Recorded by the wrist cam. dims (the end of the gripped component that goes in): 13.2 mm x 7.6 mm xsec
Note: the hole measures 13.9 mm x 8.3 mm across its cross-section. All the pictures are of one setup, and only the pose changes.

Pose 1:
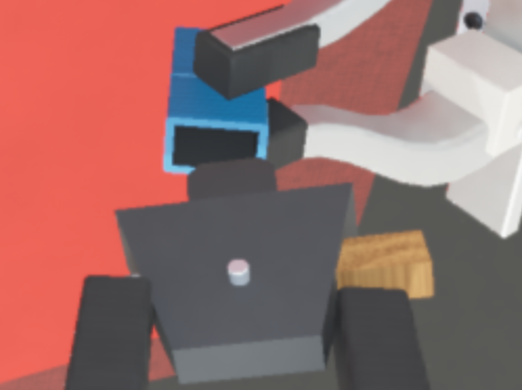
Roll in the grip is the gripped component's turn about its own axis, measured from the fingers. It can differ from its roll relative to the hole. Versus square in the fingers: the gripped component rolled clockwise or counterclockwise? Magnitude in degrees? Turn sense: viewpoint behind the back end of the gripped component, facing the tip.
Counterclockwise, 9 deg
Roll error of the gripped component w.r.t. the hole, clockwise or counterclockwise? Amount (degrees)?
Counterclockwise, 12 deg
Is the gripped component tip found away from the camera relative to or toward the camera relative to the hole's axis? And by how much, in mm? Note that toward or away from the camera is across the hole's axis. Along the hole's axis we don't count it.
Toward, 2.0 mm
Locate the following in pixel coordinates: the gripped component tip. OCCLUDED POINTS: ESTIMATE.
x=232, y=174
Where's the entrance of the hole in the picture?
x=215, y=148
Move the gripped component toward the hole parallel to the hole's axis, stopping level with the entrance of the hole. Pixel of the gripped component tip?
x=231, y=138
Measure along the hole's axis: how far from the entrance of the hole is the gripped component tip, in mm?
9.3 mm

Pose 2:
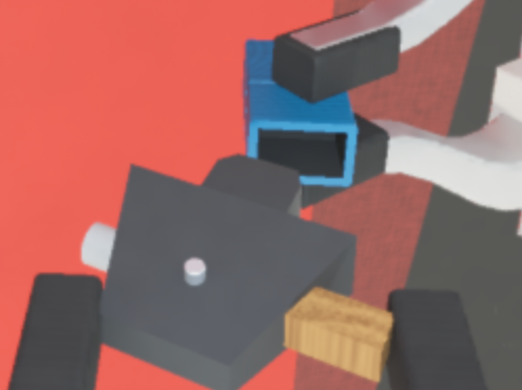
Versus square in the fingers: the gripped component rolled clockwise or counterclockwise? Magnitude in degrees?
Counterclockwise, 2 deg
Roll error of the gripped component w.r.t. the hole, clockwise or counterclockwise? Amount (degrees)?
Counterclockwise, 1 deg
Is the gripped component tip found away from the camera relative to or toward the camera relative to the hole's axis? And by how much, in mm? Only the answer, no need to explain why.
Toward, 1.1 mm
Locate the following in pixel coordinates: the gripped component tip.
x=267, y=175
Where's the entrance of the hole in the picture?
x=301, y=153
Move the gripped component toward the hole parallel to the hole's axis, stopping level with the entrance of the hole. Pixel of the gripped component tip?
x=265, y=151
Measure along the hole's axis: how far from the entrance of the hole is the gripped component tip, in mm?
7.0 mm

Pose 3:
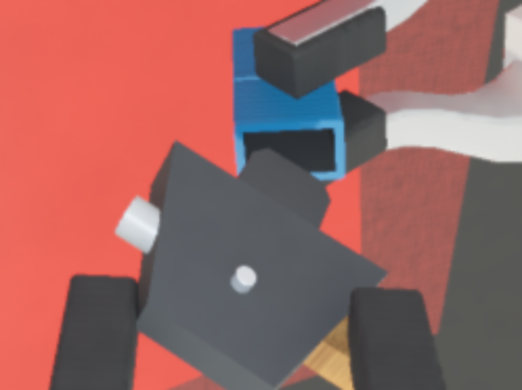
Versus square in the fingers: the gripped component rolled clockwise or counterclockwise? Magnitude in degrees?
Clockwise, 22 deg
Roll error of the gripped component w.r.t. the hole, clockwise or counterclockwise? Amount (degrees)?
Clockwise, 28 deg
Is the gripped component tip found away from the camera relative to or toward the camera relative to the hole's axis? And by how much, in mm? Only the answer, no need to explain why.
Away, 1.6 mm
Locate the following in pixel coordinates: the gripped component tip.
x=288, y=176
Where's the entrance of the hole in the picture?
x=289, y=152
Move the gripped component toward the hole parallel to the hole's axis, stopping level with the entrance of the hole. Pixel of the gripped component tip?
x=287, y=160
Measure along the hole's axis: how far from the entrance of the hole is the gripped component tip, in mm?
3.7 mm

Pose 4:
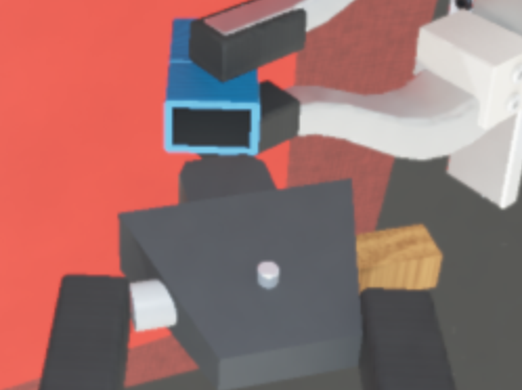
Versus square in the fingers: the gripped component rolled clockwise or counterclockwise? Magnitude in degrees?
0 deg
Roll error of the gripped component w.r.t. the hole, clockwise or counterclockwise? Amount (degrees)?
0 deg
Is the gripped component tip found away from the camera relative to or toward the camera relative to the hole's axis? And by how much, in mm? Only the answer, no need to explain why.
Toward, 7.6 mm
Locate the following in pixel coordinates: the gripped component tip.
x=214, y=170
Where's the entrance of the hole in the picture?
x=211, y=127
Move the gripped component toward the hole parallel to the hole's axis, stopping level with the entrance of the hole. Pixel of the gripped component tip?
x=215, y=91
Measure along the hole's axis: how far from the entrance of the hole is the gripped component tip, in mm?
21.7 mm

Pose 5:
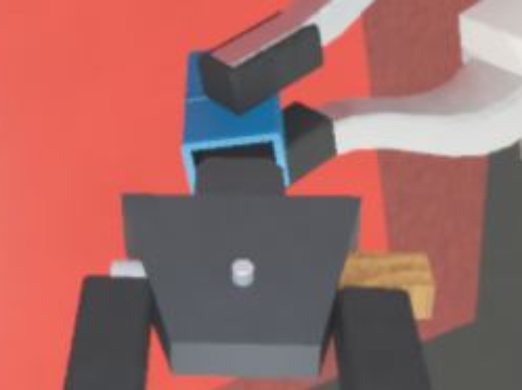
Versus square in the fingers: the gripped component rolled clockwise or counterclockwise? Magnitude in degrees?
Counterclockwise, 2 deg
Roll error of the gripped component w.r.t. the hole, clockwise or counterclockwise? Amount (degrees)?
Clockwise, 9 deg
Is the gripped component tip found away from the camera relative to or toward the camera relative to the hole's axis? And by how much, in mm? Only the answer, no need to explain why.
Toward, 7.5 mm
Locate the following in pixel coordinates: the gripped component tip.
x=238, y=172
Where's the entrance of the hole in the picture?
x=235, y=165
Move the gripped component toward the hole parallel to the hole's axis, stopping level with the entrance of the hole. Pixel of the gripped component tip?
x=237, y=128
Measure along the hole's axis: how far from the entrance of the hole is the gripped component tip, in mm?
11.3 mm
